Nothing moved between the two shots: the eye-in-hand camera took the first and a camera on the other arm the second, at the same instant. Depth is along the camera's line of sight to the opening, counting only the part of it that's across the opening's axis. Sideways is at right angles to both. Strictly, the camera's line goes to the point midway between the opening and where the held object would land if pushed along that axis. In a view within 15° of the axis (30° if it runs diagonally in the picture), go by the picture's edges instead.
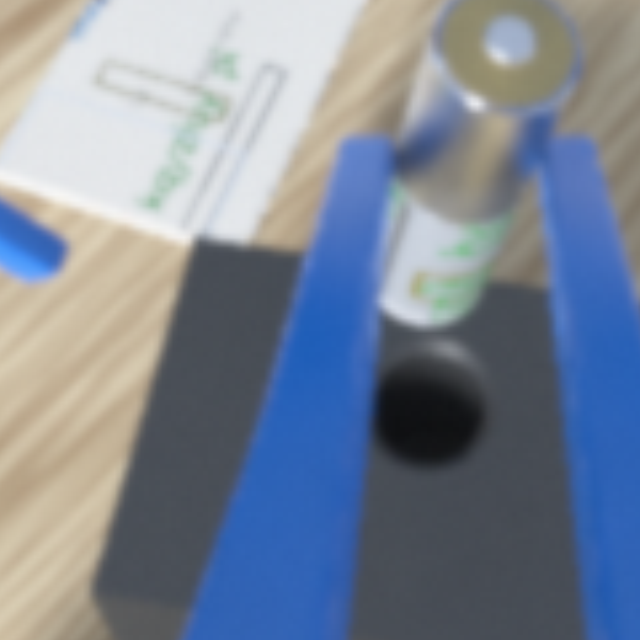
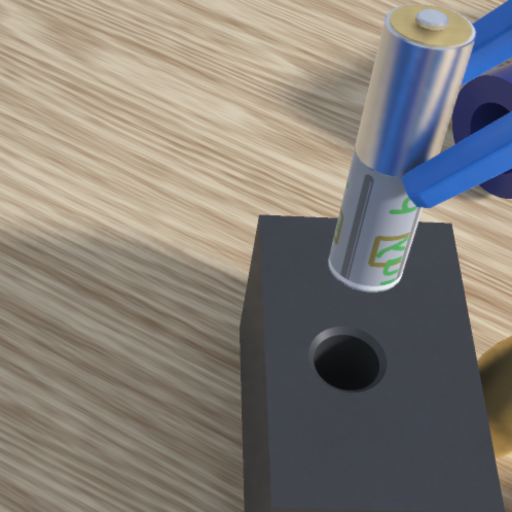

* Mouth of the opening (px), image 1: (428, 403)
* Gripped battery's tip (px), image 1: (424, 265)
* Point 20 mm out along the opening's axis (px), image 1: (425, 337)
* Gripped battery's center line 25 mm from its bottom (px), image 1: (461, 167)
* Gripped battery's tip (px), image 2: (364, 268)
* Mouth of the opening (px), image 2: (347, 358)
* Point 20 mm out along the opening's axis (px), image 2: (366, 305)
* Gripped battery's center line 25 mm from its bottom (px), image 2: (394, 159)
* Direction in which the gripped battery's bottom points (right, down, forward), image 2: [-0.08, 0.68, 0.73]
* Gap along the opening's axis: 32.3 mm
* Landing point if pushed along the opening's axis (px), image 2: (333, 360)
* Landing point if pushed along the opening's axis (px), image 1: (429, 379)
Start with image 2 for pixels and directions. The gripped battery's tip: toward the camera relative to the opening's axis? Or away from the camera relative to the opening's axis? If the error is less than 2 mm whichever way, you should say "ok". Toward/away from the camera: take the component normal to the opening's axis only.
ok
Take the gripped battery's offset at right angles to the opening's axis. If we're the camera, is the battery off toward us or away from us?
toward us
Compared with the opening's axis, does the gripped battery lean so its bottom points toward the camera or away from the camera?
Toward
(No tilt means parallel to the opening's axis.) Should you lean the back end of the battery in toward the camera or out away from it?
toward
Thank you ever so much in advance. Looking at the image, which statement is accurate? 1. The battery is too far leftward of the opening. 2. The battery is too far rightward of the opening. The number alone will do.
1
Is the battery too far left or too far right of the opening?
left
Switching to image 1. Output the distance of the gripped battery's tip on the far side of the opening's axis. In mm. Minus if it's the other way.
3.2
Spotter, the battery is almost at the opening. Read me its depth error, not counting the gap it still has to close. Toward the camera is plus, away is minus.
-3.2 mm
